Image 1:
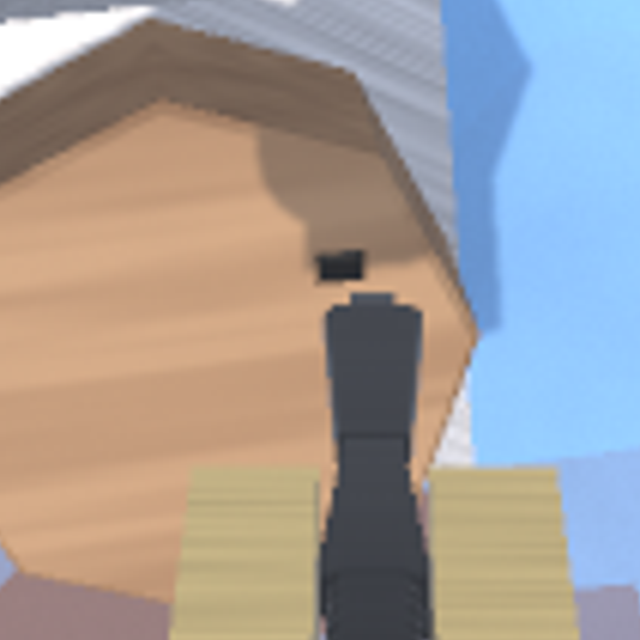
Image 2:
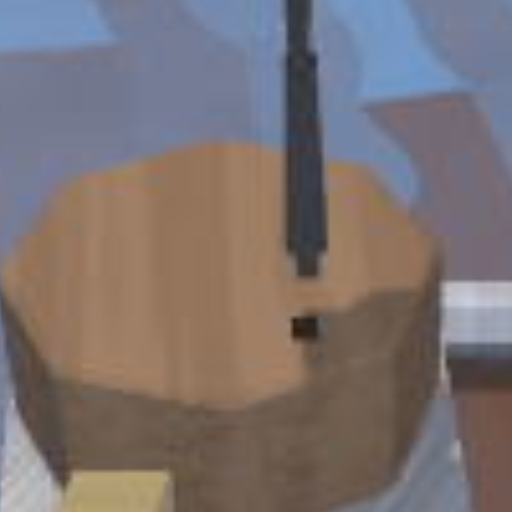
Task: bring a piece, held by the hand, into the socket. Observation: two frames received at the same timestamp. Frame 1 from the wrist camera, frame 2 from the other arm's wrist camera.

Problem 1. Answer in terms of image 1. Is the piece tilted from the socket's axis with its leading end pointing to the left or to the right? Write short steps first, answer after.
Leading end at (373, 306)
50 mm back along its center line: (373, 604)
If it were straight, that would be at (454, 598)
The difference has a component of 79.6 px to the left
At about 13.23 px/mm, that's 79.6 / 13.23 = 6.0 mm
Its rear end leans asin(6.0 / 50) = 7° that way, so its leading end points to the right
So: Right

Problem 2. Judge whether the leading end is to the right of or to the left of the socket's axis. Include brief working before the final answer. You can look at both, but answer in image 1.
Leading end at (373, 306), socket at (340, 266)
Gap along the axis ≈ 10.6 mm
Pushed straight in, it lands at (360, 258)
Its miss has a component of 21.0 px to the right
Scale that way ≈ 10.25 px/mm
Offset = 21.0 / 10.25 = 2.0 mm
So: Right
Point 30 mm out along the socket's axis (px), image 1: (378, 414)
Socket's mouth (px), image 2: (304, 328)
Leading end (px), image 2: (308, 270)
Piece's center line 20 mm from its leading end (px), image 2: (302, 118)
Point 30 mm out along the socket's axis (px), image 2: (296, 123)
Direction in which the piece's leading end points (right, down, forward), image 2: [-0.03, 0.84, 0.55]
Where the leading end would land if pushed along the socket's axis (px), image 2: (310, 338)

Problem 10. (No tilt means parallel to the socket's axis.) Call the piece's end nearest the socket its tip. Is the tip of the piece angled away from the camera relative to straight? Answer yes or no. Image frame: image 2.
no
